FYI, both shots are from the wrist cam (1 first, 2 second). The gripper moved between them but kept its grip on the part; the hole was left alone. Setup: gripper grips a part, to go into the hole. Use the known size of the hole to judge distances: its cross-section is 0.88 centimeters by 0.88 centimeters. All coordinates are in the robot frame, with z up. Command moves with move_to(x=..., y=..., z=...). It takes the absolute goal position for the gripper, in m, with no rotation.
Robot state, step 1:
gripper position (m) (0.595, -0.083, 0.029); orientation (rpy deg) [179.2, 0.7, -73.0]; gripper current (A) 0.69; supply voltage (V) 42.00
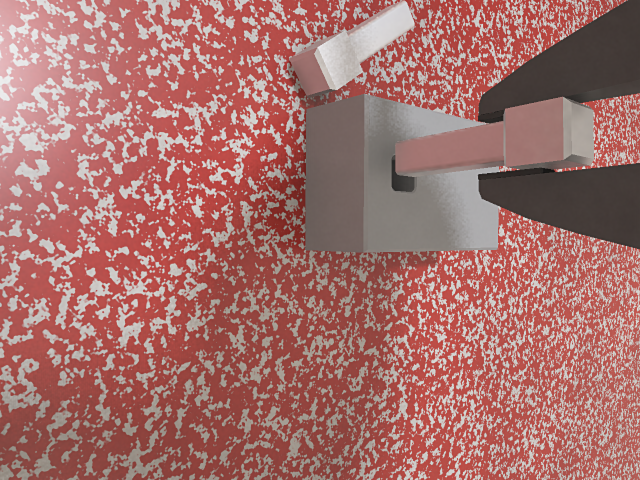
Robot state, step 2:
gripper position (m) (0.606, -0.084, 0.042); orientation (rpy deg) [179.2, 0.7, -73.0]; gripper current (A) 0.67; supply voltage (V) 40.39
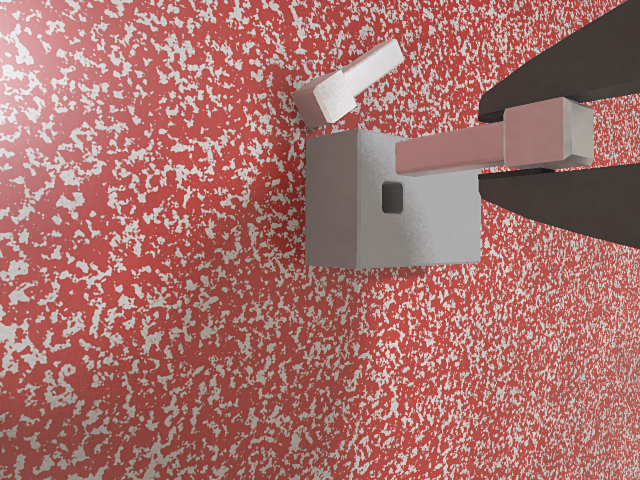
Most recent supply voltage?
40.39 V
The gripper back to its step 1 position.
move_to(x=0.595, y=-0.083, z=0.029)
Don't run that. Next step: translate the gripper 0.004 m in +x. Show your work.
Now at (0.606, -0.084, 0.042)
Move by (0.004, 0.000, 0.000)
x: 0.606 + 0.004 = 0.610
y: -0.084 + 0.000 = -0.084
z: 0.042 + 0.000 = 0.042
Answer: move_to(x=0.610, y=-0.084, z=0.042)
